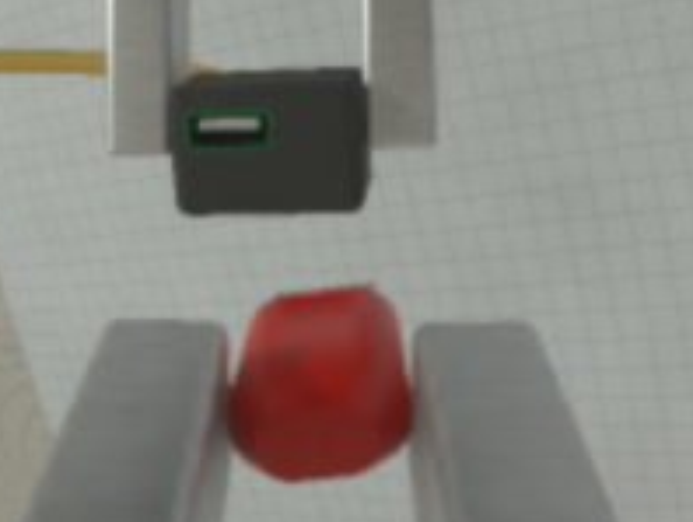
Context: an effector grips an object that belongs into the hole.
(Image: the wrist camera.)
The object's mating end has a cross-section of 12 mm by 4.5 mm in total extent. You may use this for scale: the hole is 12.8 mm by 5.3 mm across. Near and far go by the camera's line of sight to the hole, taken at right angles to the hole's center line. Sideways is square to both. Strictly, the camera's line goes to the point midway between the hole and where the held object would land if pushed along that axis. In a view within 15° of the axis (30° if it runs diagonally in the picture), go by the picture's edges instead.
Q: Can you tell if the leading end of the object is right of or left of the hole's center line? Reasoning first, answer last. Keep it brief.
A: Tip at [326, 305], hole at [227, 130]
Gap along the axis ≈ 48.2 mm
Pushed straight in, it lands at [362, 190]
Its miss has a component of 147.2 px right
Scale that way ≈ 6.33 px/mm
Offset = 147.2 / 6.33 = 23.3 mm
So: Right
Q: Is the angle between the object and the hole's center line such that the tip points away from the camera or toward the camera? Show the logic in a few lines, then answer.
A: If it were straight, the object would be seen about 23° from end-on
It's seen about 16° from end-on
Its tail end leans 23 - 16 = 7° toward the camera, so its tip points away from the camera
So: Away
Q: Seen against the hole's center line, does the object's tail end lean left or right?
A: Right
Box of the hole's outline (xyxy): [187, 112, 268, 147]
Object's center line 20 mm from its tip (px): [322, 361]
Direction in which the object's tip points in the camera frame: [-0.01, -0.17, 0.99]
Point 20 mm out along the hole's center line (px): [199, 163]
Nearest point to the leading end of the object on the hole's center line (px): [146, 224]
